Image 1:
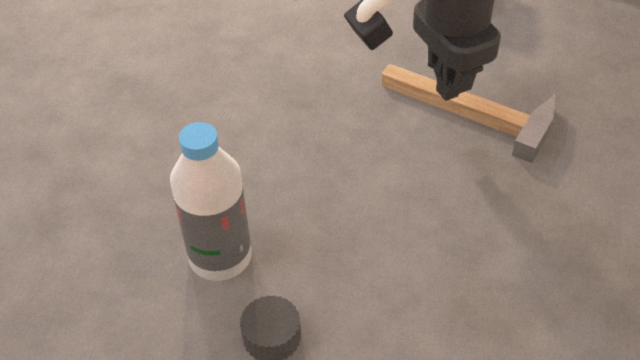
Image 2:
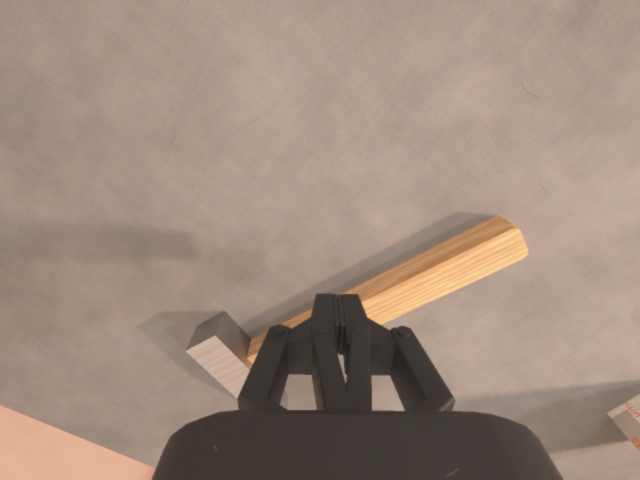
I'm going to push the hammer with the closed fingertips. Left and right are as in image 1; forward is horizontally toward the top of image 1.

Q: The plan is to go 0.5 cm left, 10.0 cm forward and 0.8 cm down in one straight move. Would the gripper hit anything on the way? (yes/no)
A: no
